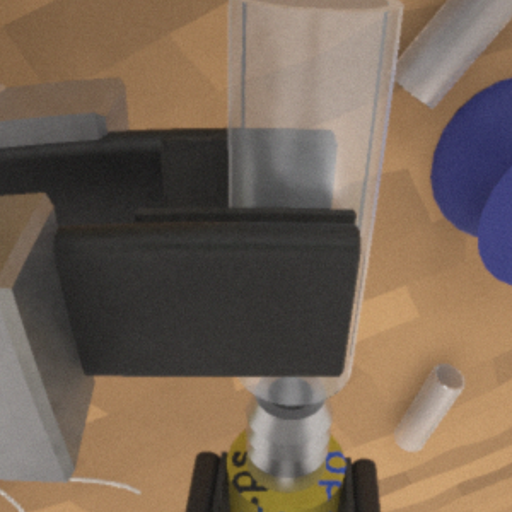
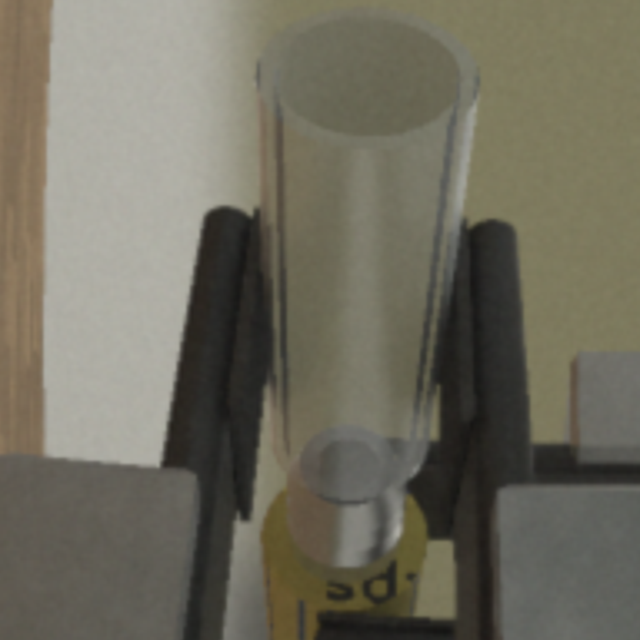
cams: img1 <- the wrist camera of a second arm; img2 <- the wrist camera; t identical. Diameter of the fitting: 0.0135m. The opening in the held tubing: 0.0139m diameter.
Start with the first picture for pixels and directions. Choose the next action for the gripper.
It's lined up and straight, so guide it straight on.
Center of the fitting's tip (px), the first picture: (290, 392)
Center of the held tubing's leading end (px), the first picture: (292, 362)
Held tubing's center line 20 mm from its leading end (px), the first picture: (300, 241)
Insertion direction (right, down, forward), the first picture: [-0.05, 0.70, 0.71]
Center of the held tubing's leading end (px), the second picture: (349, 433)
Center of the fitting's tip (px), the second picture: (348, 464)
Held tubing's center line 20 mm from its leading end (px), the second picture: (355, 316)
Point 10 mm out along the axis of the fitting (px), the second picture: (350, 414)
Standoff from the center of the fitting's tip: 6.3 mm
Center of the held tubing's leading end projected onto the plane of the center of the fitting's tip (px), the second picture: (347, 464)
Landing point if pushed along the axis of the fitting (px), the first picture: (290, 392)
